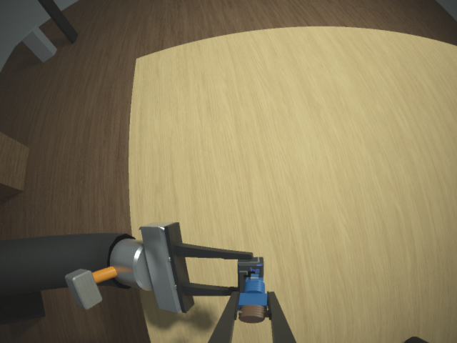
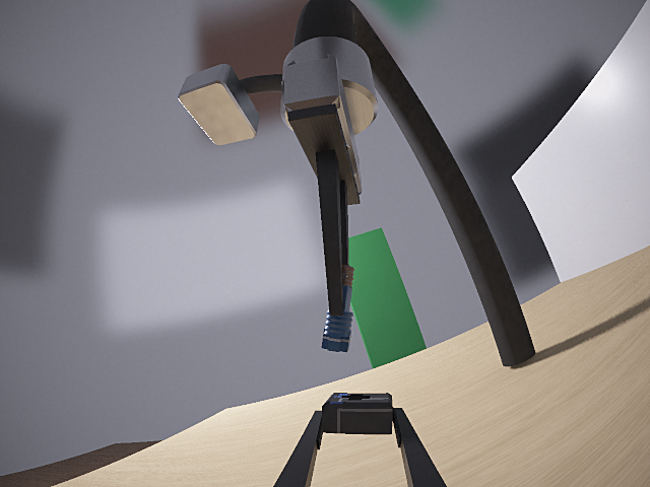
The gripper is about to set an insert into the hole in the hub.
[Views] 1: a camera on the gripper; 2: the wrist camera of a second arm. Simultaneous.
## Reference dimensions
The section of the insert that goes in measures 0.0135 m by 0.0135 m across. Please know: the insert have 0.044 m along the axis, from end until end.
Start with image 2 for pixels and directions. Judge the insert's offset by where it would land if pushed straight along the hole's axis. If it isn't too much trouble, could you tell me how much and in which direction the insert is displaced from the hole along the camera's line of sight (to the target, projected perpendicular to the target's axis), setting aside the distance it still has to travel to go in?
4.6 mm away from the camera
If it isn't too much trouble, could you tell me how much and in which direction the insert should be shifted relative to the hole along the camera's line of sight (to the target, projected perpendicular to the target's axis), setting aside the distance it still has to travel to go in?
4.6 mm toward the camera
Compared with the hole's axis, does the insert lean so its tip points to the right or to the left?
left
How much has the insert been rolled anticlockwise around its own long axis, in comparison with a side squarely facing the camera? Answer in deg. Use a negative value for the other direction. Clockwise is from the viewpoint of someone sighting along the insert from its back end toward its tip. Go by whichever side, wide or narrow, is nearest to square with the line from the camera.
-9
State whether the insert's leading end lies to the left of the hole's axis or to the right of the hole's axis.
left
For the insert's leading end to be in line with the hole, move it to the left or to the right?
right
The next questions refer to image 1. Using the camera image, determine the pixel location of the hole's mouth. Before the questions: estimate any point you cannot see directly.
[251, 277]
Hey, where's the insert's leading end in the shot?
[254, 280]
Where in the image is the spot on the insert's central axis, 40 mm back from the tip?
[251, 315]
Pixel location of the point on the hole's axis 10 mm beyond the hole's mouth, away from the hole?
[251, 283]
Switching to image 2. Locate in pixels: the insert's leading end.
[335, 349]
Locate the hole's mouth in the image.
[355, 397]
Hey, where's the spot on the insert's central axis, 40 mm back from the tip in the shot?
[345, 273]
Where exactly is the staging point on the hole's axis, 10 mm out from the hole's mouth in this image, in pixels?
[356, 378]
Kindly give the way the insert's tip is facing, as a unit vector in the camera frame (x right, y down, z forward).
[-0.14, 0.97, -0.18]
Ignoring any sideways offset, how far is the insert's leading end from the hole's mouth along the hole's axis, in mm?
24.4 mm
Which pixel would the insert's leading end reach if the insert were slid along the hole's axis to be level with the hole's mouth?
[335, 395]
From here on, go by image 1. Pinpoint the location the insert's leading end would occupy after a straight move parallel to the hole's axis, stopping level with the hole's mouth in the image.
[254, 267]
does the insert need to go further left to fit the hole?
yes
